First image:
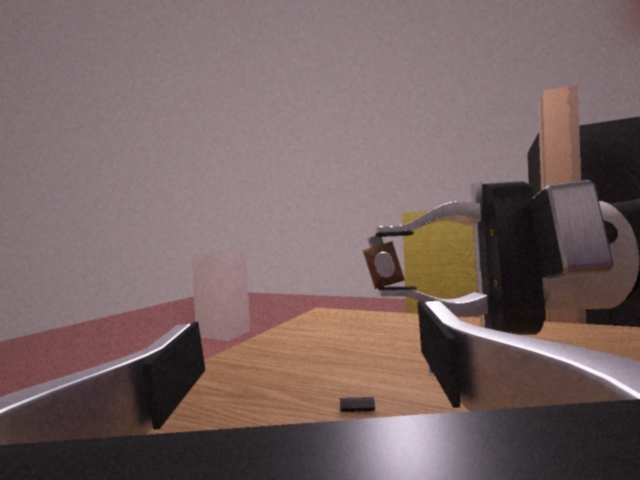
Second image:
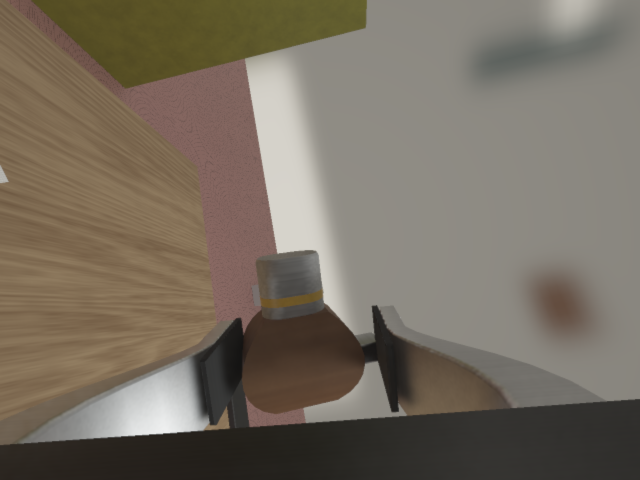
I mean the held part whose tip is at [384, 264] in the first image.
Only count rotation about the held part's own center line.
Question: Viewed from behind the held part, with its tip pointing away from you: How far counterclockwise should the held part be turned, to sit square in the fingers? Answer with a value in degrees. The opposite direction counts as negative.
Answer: 15
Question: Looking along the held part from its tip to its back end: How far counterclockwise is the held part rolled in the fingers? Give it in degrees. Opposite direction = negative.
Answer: 15
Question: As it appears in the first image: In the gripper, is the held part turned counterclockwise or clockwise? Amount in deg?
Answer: 15° counterclockwise
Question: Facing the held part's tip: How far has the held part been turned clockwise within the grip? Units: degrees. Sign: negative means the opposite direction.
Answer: -15
